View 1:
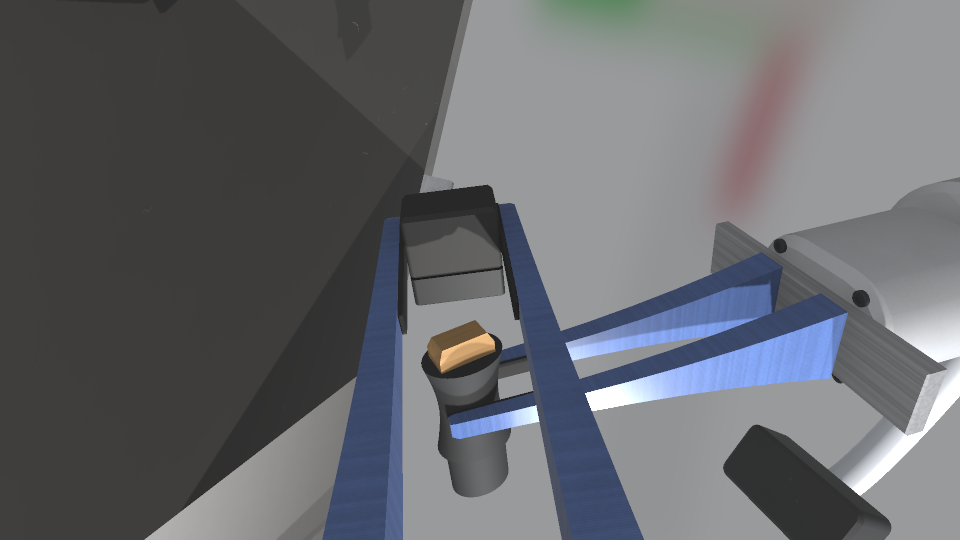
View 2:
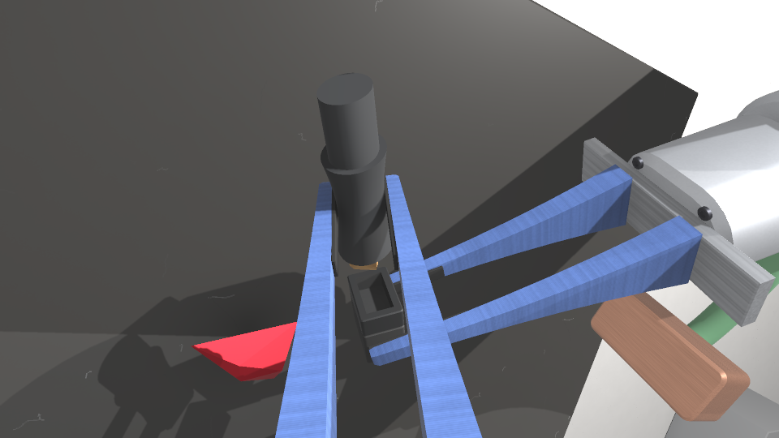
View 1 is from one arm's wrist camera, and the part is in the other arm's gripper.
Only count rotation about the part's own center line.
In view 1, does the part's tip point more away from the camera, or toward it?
toward
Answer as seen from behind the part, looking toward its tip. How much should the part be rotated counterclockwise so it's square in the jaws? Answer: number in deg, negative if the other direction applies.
12.7
